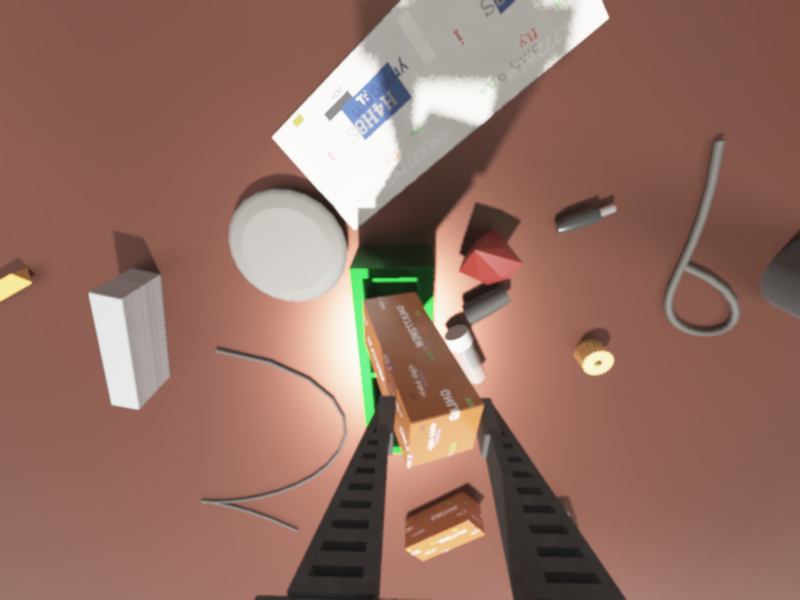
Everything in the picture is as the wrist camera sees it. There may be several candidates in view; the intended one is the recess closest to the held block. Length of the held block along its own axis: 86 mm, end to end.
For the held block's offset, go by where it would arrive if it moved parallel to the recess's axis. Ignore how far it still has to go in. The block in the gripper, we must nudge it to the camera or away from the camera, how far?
To the camera, 2.2 mm.

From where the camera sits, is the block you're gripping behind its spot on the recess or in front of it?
Behind

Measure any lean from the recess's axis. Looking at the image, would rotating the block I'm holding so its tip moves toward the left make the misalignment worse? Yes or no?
Yes

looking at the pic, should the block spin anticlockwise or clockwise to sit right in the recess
anticlockwise

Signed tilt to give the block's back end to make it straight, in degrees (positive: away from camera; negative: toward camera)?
-5.7°

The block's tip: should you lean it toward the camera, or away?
away

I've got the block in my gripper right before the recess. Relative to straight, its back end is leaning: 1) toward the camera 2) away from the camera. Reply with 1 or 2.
2

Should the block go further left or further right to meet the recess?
right
